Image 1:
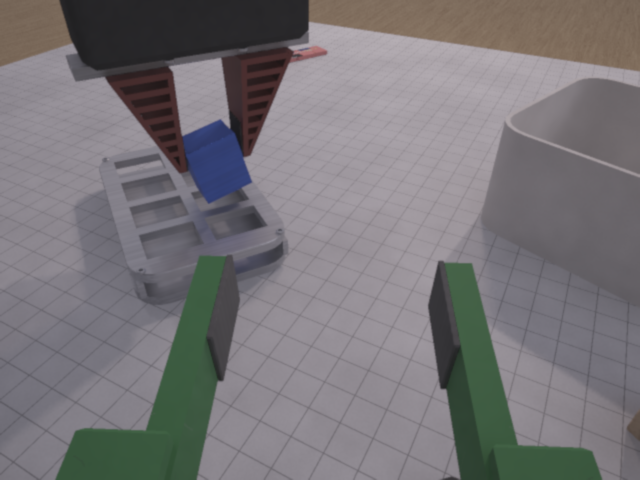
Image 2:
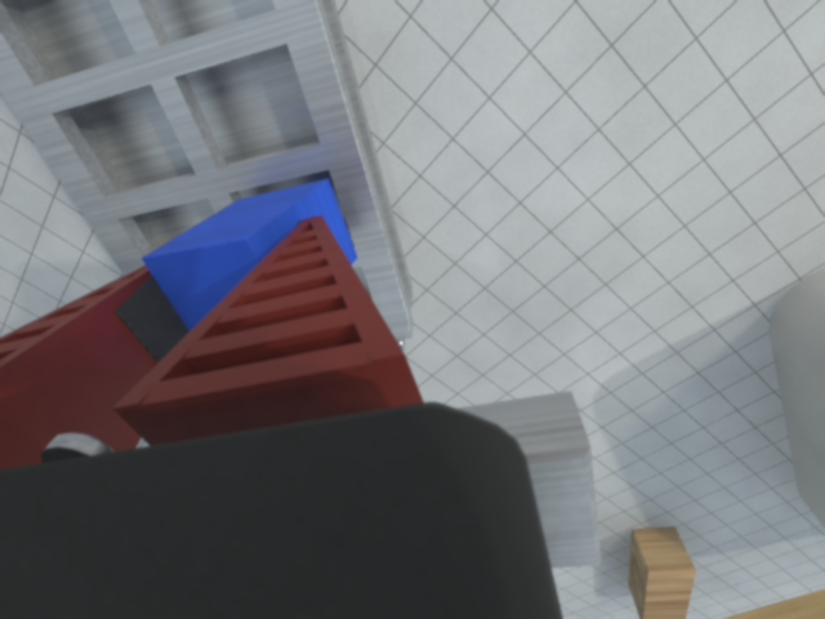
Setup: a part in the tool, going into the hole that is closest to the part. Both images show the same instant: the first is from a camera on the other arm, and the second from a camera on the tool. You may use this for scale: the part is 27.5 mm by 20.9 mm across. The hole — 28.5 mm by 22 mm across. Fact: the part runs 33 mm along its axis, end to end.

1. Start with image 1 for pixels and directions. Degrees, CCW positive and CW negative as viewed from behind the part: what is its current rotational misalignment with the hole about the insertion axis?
3°
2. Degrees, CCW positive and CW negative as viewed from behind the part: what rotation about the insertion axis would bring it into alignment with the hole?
-3°
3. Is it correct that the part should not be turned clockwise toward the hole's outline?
No
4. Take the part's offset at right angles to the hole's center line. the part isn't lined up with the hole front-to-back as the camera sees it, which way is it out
back, away from the camera
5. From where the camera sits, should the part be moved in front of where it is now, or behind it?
in front
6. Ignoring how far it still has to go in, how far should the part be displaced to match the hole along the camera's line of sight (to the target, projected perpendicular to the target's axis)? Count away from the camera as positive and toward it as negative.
-0.7 mm
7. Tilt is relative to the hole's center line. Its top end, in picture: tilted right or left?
left
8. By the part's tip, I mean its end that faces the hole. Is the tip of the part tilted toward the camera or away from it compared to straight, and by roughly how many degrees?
Away from the camera, 2°
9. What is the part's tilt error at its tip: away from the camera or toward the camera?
The tip is off by 2° away from the camera.
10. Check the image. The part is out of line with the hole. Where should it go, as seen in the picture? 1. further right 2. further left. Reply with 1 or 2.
2
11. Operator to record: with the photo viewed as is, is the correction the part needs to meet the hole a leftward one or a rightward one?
Leftward
